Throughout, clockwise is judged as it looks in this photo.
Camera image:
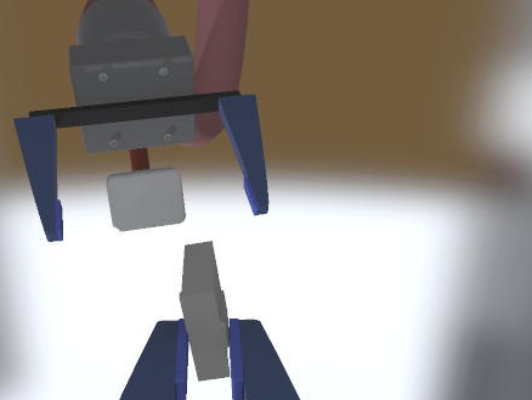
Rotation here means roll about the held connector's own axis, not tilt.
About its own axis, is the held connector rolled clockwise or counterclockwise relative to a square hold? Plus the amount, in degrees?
9 degrees counterclockwise
